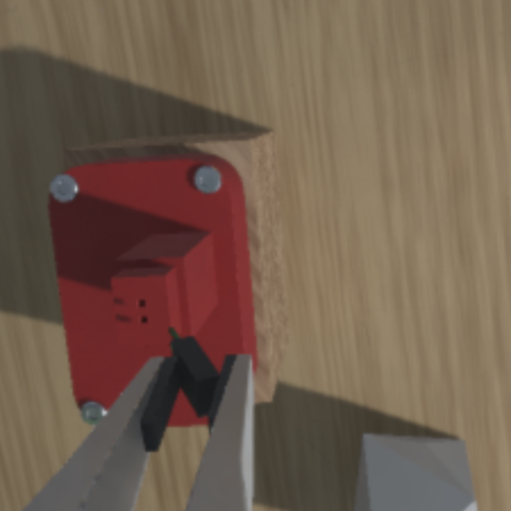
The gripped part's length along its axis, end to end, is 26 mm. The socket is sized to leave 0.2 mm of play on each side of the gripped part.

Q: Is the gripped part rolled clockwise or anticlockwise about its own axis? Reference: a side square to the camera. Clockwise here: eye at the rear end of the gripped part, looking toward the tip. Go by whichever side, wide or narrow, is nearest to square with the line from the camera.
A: clockwise
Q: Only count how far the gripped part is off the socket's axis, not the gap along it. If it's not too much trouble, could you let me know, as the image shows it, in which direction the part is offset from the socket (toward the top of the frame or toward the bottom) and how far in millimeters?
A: Toward the bottom of the frame, 3.2 mm
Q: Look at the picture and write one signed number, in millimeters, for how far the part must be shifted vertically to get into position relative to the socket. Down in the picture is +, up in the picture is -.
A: -3.2 mm
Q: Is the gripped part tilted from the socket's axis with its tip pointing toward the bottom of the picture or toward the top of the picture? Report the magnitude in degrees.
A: 9° up
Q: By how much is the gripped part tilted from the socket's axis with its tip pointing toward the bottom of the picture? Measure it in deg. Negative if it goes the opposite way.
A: -9
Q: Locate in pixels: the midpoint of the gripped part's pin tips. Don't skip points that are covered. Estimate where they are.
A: (171, 337)
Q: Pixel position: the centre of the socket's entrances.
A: (142, 311)
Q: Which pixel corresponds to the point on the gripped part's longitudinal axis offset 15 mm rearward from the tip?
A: (192, 369)
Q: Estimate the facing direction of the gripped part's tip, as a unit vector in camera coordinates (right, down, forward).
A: [-0.42, -0.36, 0.83]
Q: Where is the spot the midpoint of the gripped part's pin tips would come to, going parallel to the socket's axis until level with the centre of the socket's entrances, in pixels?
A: (179, 326)
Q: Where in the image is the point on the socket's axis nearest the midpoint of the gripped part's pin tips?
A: (131, 321)
